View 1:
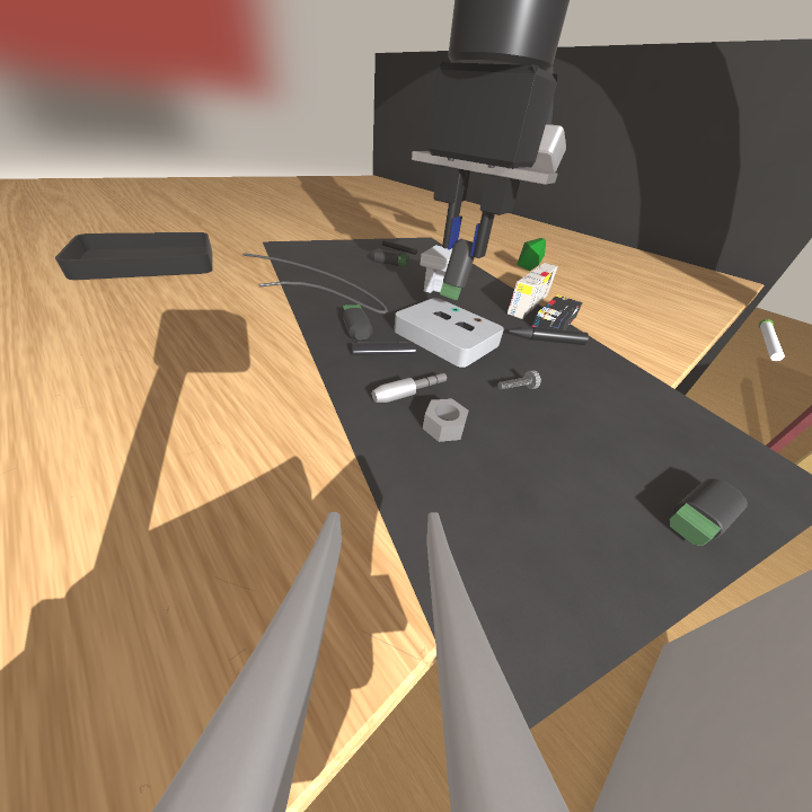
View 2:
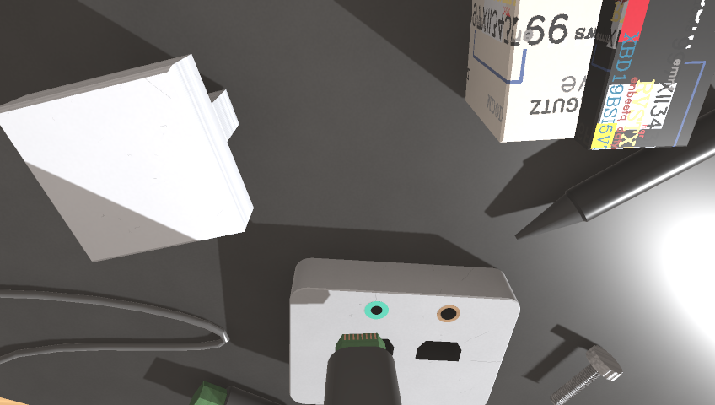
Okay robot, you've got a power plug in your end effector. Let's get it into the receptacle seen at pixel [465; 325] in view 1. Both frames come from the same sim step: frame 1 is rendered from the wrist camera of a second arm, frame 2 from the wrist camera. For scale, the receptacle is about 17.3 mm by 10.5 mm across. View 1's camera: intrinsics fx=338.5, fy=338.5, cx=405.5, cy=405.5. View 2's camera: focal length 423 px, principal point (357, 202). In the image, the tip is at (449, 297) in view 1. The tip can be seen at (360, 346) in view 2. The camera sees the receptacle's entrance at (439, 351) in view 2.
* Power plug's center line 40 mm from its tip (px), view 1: (463, 252)
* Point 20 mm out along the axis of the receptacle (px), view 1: (470, 304)
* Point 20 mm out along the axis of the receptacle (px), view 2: (449, 397)
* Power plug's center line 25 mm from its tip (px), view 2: (362, 395)
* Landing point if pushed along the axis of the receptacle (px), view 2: (359, 320)
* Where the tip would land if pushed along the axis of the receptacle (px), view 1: (447, 309)
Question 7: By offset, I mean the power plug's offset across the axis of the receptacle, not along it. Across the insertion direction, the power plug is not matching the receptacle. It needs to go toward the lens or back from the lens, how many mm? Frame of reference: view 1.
Toward the lens, 28.6 mm.
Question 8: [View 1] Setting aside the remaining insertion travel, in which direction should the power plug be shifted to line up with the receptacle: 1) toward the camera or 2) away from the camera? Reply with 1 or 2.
1
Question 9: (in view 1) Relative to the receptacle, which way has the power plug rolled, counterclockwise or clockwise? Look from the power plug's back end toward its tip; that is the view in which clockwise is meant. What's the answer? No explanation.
Counterclockwise
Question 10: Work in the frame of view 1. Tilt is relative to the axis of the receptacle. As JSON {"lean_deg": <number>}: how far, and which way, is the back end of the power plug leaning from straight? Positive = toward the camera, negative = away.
{"lean_deg": -15}
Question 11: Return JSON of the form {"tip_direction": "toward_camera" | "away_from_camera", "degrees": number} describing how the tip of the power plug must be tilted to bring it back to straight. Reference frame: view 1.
{"tip_direction": "away_from_camera", "degrees": 15}
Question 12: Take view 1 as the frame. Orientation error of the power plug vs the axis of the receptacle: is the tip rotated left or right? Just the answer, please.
Left
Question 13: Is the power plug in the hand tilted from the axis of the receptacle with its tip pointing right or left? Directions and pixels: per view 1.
Left
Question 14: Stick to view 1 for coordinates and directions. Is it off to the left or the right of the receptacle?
left
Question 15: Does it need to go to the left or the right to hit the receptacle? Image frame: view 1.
right
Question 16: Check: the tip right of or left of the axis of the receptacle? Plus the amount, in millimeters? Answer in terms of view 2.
Left, 28.0 mm
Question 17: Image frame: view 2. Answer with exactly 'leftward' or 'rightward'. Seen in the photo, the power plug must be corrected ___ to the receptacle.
rightward
